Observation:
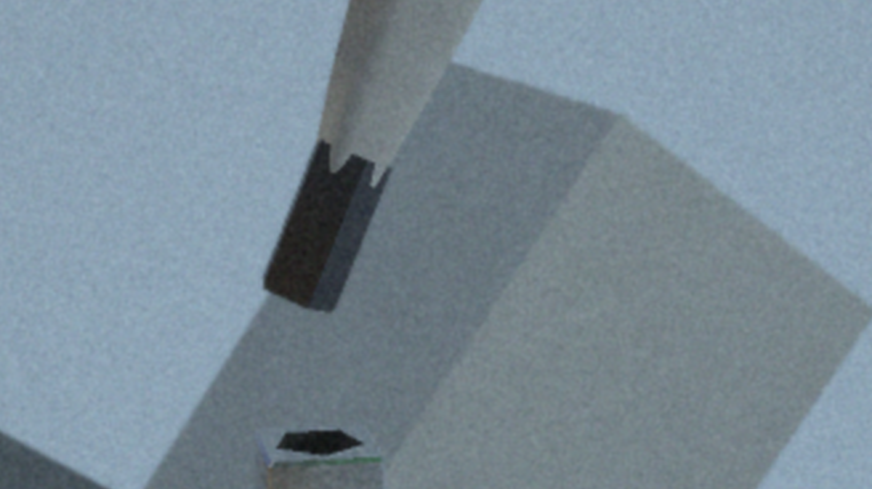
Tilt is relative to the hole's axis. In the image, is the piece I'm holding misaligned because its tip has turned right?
No
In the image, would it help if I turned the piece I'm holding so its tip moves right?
Yes
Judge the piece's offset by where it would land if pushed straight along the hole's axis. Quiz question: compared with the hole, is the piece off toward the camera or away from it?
Away from it
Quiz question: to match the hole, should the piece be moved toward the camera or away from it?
Toward it
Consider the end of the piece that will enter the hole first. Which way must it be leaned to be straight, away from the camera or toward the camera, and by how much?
Away from the camera, 4°
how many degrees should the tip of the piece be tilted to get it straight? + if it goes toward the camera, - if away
-4°
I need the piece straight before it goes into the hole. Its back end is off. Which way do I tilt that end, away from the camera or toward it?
Toward the camera.
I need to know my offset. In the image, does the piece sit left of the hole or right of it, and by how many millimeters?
Left of it, 2.0 mm
